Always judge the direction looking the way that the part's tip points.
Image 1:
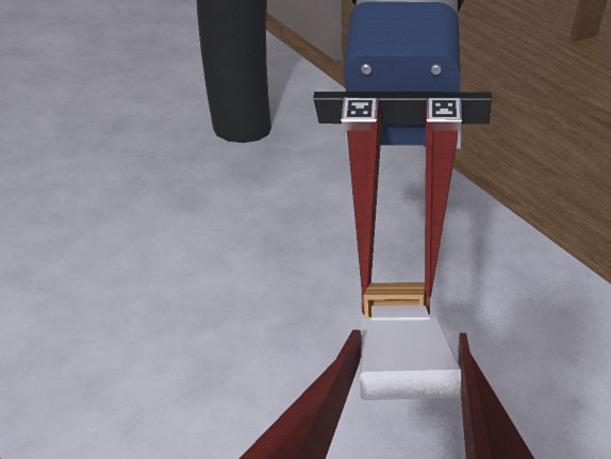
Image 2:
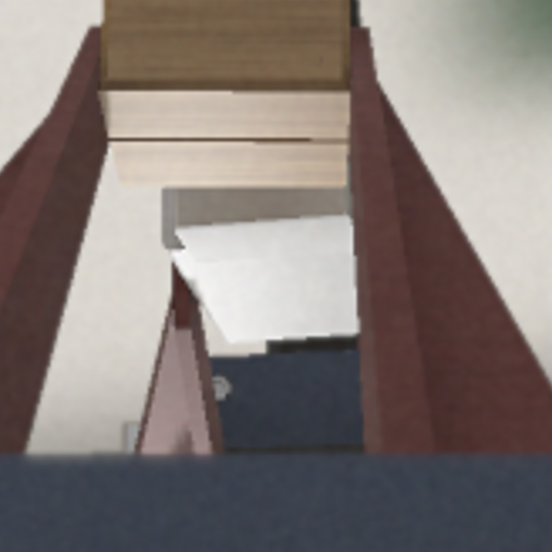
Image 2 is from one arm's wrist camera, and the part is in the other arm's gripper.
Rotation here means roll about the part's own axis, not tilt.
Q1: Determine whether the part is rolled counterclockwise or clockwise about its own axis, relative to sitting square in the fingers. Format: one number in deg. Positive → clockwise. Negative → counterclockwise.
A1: 0
